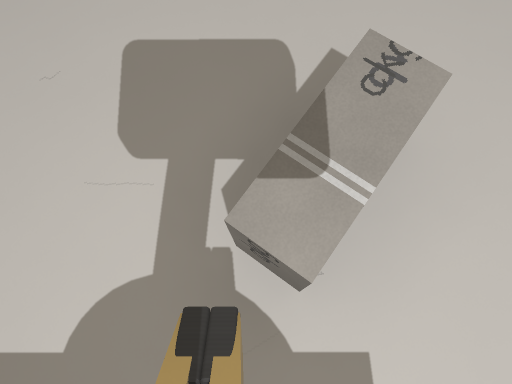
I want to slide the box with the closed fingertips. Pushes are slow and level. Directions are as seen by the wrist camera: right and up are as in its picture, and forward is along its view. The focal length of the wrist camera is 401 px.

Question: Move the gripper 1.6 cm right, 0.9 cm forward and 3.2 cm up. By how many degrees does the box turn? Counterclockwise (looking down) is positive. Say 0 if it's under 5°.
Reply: -7
